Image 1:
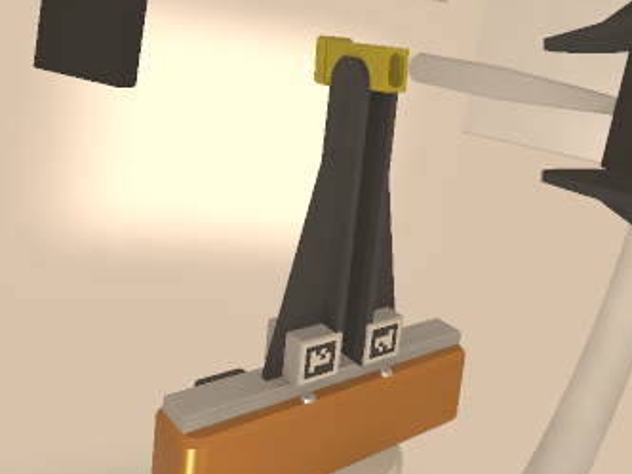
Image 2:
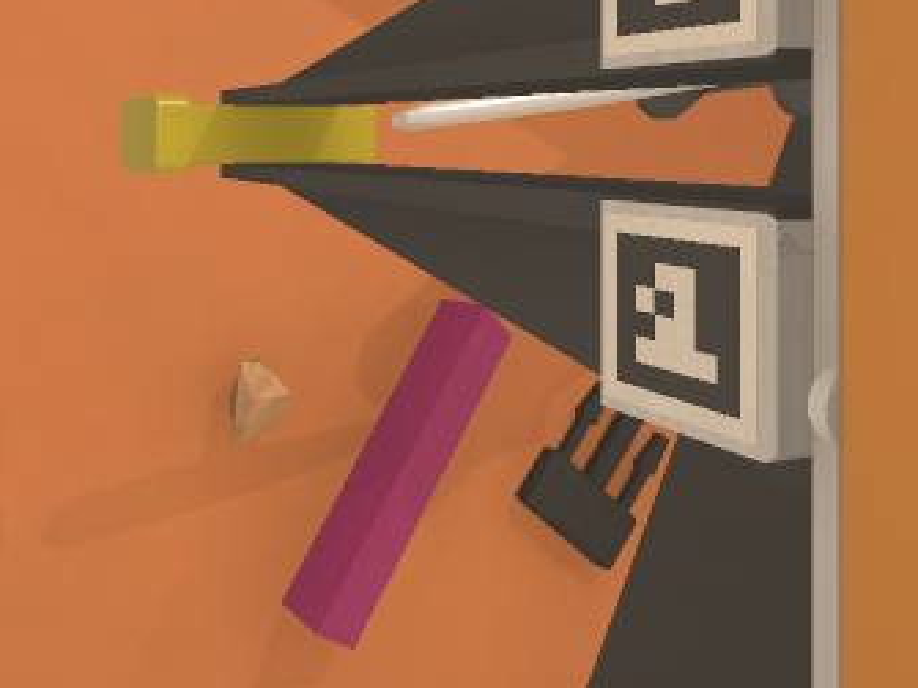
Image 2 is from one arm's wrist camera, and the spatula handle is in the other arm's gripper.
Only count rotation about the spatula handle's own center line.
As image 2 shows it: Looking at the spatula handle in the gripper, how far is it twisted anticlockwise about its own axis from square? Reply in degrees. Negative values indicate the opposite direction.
+10.4
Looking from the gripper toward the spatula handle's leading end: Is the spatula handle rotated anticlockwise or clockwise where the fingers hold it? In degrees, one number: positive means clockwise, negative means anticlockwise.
+10.4
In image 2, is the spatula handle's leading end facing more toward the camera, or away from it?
toward
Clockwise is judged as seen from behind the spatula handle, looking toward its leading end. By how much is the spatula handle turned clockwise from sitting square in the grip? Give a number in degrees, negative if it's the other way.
+10.4
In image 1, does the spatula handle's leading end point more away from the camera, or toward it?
away
